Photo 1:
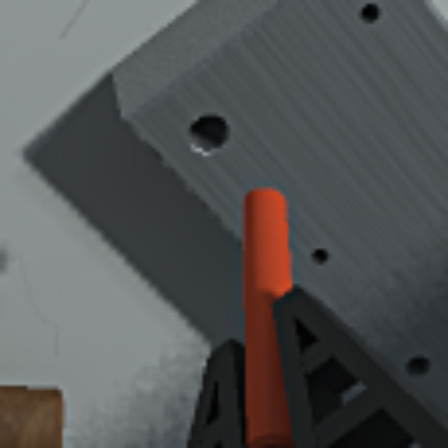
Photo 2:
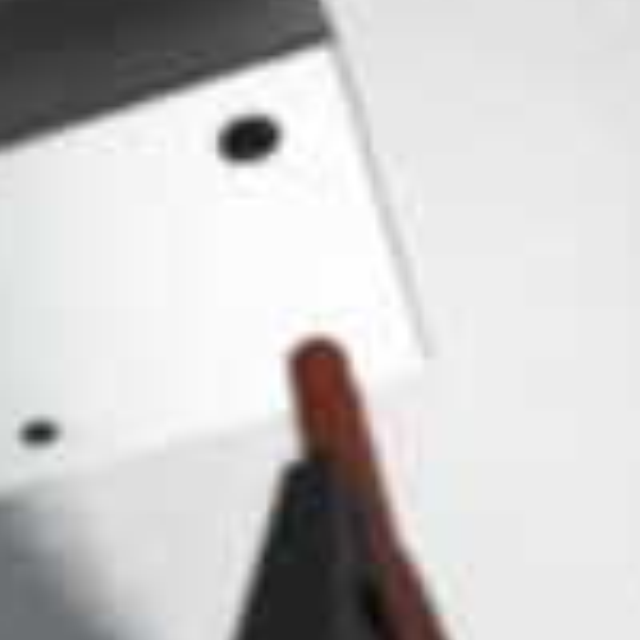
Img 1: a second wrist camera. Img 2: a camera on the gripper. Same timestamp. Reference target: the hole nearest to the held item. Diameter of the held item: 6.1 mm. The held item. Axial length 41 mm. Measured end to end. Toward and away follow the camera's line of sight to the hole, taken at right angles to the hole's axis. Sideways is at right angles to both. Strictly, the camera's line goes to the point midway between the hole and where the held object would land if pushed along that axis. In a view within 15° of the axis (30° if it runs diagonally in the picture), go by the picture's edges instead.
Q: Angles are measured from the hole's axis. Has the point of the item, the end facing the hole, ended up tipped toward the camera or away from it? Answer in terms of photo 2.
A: Away from it
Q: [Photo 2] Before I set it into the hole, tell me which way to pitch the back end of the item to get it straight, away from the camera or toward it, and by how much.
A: Away from the camera by 15°
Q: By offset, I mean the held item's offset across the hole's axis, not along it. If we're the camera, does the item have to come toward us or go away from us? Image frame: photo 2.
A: toward us
